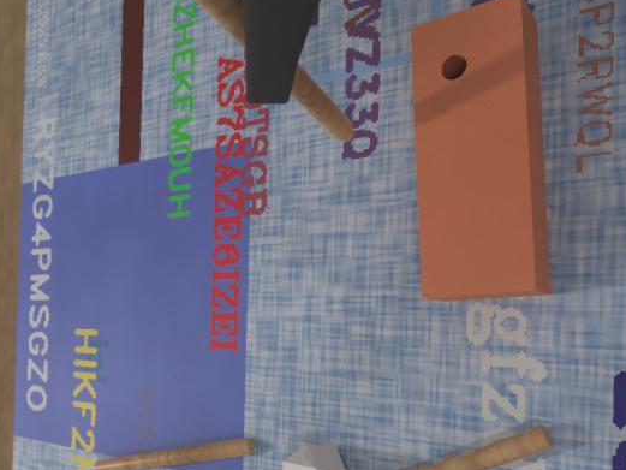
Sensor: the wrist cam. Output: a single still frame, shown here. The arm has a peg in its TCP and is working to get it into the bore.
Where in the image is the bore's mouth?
[453, 67]

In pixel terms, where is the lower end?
[347, 134]

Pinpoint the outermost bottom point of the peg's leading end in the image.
[346, 141]

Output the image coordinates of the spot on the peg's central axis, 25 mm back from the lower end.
[298, 83]

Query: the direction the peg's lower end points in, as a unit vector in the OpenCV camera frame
[0.54, 0.18, 0.82]

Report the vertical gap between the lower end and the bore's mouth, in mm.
6.6

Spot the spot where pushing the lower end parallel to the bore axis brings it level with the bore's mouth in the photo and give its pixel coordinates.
[359, 142]

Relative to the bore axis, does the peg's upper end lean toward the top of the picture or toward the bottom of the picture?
up

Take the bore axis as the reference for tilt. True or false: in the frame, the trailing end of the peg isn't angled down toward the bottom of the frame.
True

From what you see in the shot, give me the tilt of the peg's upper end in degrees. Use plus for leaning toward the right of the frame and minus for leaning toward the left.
3°

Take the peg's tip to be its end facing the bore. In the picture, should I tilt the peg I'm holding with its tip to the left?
No

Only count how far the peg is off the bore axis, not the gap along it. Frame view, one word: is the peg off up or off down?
down

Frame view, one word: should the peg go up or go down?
up

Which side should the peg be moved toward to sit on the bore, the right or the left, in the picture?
right

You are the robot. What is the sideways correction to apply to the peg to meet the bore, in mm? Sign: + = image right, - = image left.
+22.7 mm
